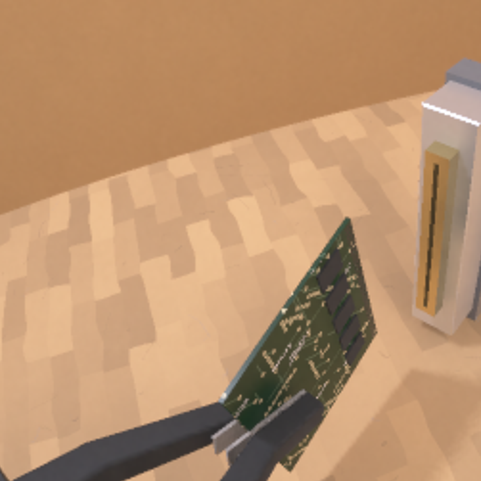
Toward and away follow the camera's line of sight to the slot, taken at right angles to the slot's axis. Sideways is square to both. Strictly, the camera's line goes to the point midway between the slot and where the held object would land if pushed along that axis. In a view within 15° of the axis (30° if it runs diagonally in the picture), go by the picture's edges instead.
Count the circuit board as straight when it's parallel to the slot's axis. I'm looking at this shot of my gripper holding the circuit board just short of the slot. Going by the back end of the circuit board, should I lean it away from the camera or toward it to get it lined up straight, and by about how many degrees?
Toward the camera, 7.3°
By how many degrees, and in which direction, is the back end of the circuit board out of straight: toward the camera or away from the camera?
7.3°, away from the camera
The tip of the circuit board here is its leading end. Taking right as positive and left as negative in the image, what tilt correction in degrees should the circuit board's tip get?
9.2°
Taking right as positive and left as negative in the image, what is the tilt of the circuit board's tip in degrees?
-9.2°
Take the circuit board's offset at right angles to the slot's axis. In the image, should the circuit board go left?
No
